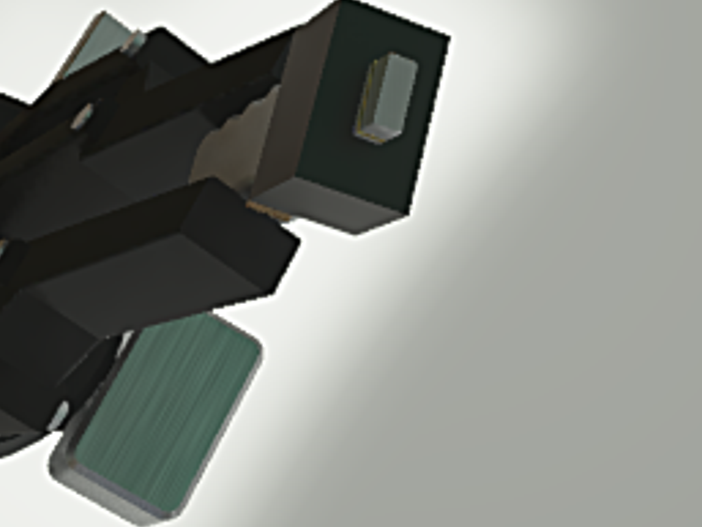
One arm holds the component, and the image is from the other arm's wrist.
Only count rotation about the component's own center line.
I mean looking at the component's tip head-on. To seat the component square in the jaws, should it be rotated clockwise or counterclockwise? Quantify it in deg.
15° clockwise
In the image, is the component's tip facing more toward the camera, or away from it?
Toward
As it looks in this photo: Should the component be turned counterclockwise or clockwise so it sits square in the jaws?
Clockwise
